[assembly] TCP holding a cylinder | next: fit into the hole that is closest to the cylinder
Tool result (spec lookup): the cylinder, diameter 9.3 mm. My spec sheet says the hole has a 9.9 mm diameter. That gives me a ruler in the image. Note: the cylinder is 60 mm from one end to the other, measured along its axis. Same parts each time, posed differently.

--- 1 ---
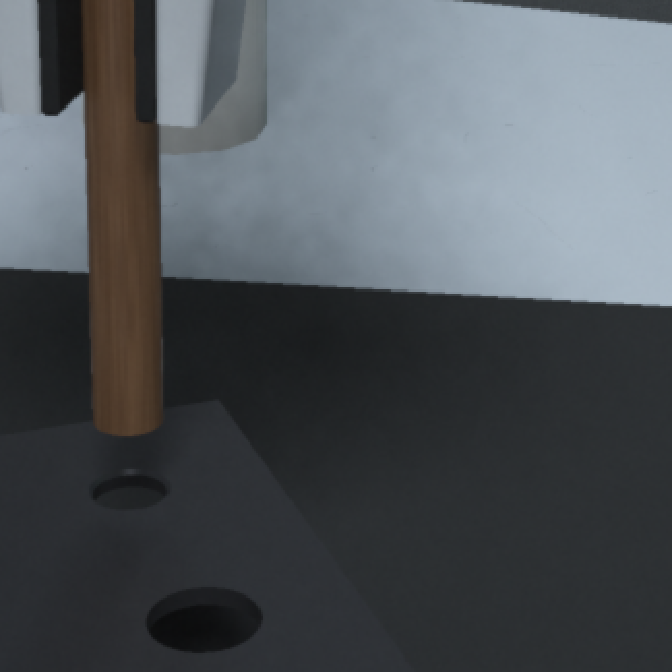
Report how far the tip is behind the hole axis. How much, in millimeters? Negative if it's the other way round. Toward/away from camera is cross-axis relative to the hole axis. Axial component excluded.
0.0

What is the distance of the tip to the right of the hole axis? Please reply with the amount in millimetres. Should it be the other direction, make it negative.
0.0
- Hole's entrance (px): (130, 488)
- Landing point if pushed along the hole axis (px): (130, 488)
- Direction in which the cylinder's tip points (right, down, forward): [-0.05, 0.94, 0.34]

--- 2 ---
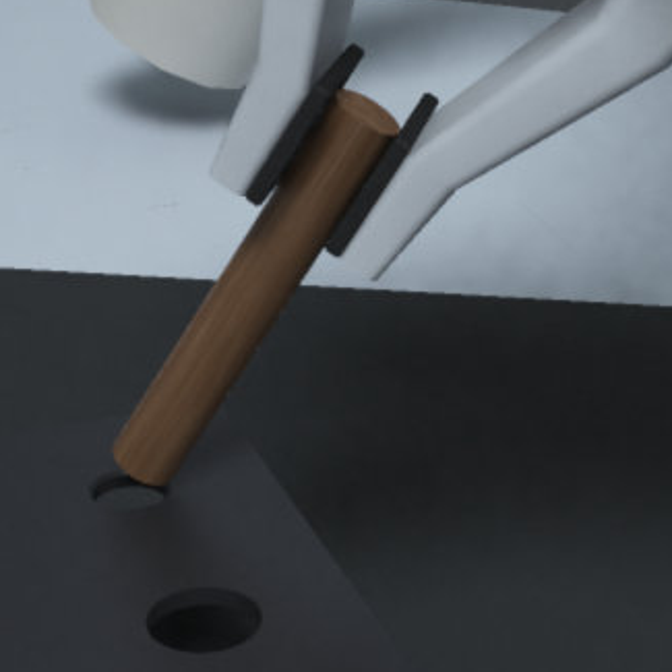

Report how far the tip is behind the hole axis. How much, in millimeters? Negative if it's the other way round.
1.4

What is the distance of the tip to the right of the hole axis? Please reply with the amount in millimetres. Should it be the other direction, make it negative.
1.9
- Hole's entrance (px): (130, 488)
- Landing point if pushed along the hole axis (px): (144, 483)
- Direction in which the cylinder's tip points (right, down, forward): [-0.53, 0.78, 0.34]

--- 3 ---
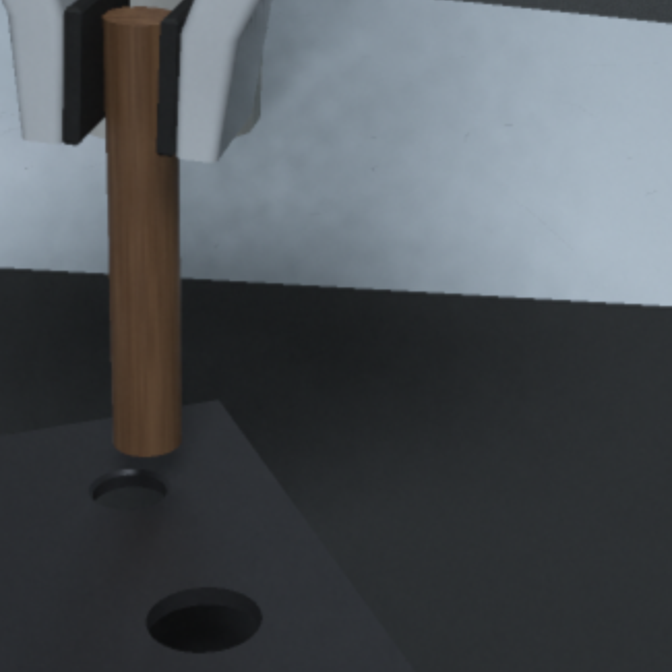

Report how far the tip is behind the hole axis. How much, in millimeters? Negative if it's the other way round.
4.3

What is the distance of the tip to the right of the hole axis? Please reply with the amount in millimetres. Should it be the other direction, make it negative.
2.5
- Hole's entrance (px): (130, 488)
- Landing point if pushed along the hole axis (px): (148, 472)
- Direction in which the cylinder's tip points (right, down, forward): [-0.05, 0.94, 0.34]

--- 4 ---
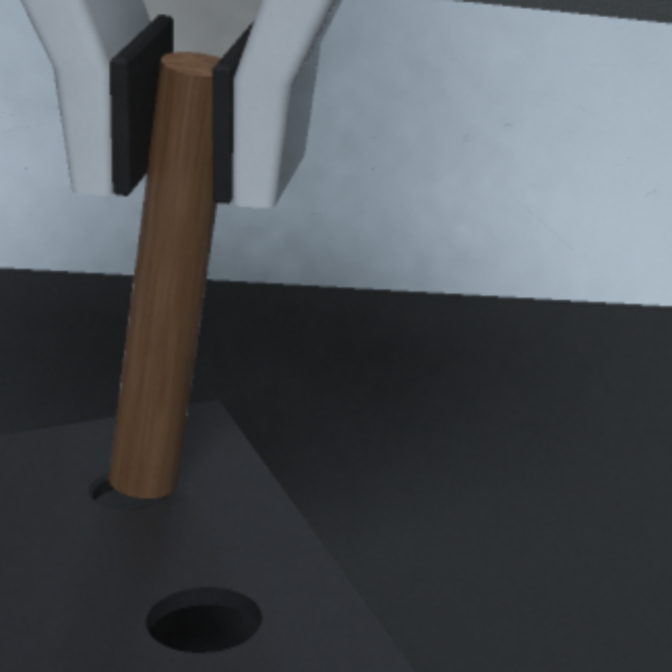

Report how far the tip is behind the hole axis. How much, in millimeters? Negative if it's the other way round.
0.8

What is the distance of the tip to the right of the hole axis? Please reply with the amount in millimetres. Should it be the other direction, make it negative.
1.8
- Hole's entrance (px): (130, 488)
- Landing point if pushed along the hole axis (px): (143, 485)
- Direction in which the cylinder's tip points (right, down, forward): [-0.18, 0.92, 0.34]

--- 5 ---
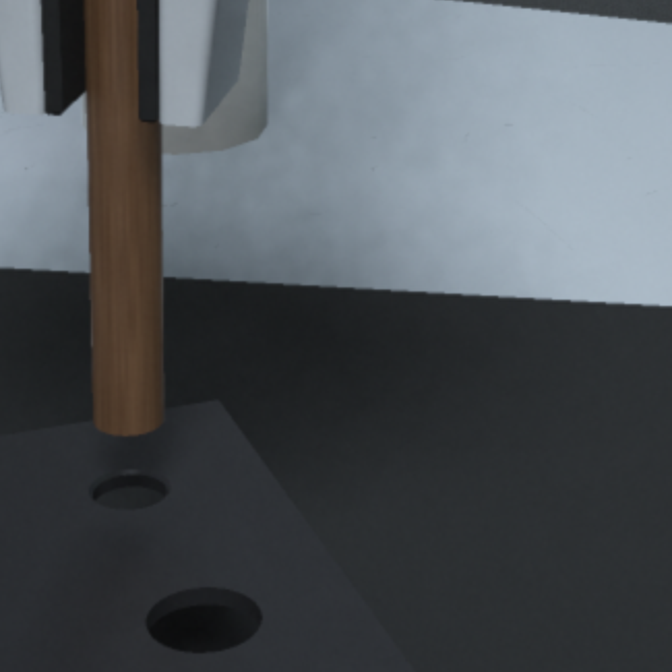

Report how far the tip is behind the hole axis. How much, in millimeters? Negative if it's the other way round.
0.2

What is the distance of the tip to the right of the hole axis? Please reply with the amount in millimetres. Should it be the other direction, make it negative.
0.0
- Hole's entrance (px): (130, 488)
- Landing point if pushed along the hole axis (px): (130, 488)
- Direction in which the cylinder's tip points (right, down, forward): [-0.05, 0.94, 0.34]

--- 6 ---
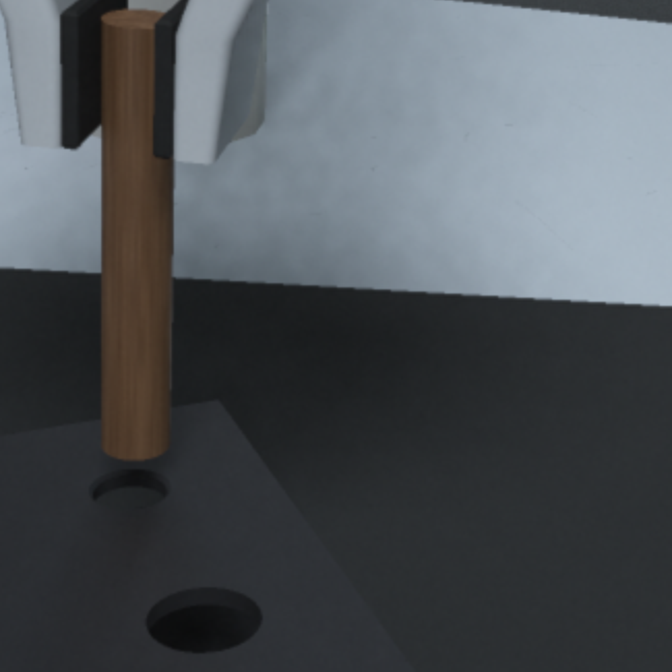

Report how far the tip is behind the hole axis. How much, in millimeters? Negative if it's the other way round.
3.7

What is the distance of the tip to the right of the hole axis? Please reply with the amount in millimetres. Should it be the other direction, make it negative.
0.9
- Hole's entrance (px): (130, 488)
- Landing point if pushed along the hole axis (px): (136, 475)
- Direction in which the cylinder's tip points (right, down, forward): [-0.07, 0.94, 0.34]

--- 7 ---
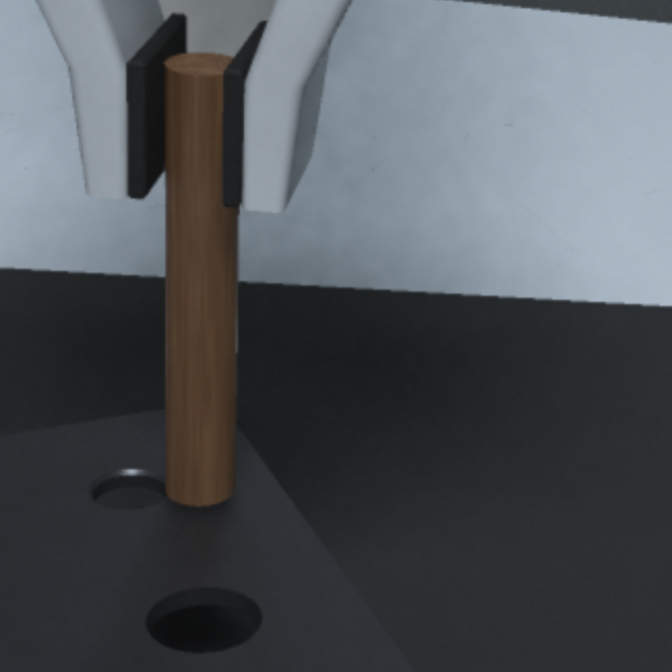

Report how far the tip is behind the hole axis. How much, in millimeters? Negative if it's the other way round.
-2.6

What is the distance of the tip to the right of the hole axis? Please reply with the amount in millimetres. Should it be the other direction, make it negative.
9.4
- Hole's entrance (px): (130, 488)
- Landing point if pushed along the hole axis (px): (200, 495)
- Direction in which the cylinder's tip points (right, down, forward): [-0.06, 0.93, 0.36]

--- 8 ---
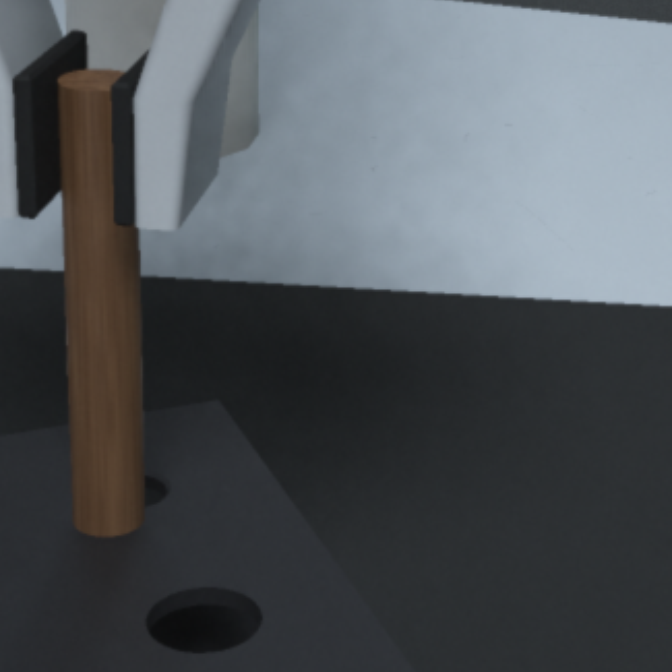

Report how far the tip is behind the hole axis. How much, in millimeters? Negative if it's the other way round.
-7.7

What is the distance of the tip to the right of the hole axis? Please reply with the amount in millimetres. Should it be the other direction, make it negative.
-2.8
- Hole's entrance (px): (130, 488)
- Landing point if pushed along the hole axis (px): (109, 519)
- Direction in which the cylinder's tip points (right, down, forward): [-0.05, 0.94, 0.34]
